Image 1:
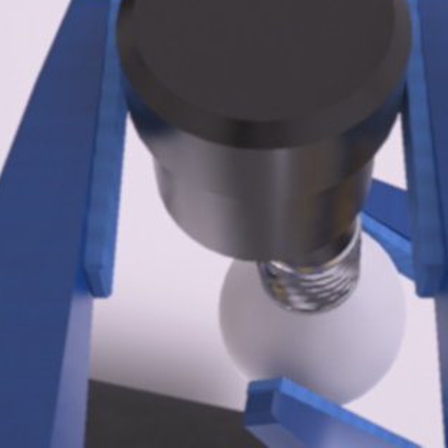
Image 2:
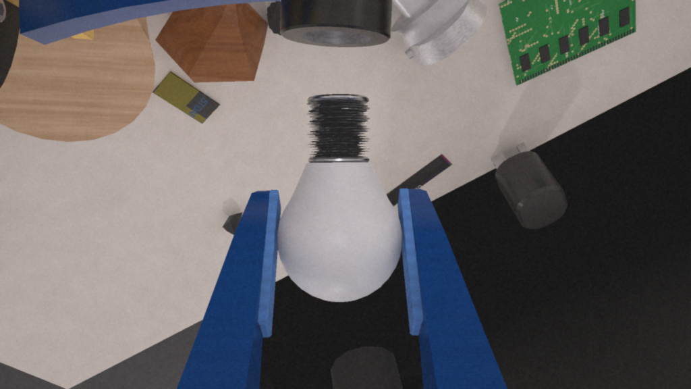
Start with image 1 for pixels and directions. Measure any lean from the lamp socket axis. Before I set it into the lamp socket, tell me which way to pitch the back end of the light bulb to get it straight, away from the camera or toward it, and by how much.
Toward the camera by 2°

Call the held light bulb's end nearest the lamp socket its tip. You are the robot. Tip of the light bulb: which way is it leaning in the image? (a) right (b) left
b

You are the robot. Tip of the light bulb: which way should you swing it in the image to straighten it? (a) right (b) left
a

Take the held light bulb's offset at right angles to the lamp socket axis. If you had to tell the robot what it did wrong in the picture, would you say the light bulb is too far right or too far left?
I'd say it's too far right.

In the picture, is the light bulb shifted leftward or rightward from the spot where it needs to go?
It's shifted rightward.

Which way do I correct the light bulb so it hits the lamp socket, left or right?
left
